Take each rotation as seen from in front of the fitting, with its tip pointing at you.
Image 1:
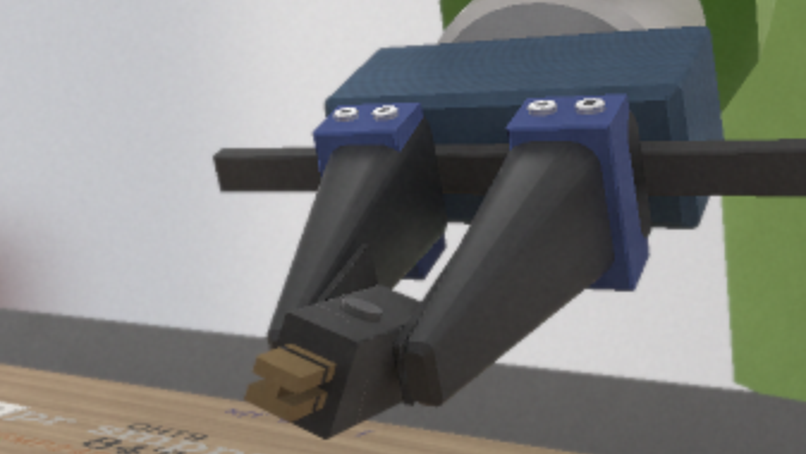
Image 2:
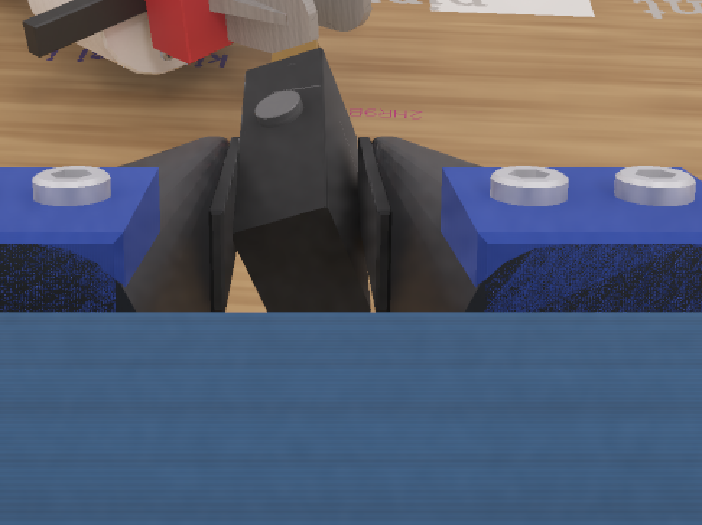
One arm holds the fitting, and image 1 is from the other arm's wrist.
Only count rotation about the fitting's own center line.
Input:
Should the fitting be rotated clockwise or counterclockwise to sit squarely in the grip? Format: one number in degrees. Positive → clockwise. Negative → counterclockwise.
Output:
-19.6
